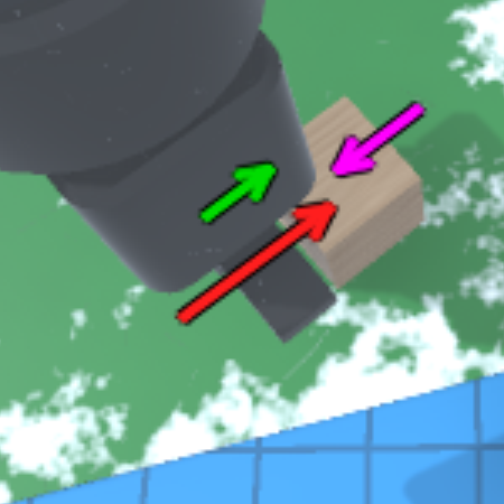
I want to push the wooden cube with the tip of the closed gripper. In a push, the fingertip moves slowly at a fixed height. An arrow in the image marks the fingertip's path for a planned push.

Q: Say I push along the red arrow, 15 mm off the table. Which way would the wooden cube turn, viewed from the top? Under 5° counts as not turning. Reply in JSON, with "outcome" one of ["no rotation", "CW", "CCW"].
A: {"outcome": "no rotation"}
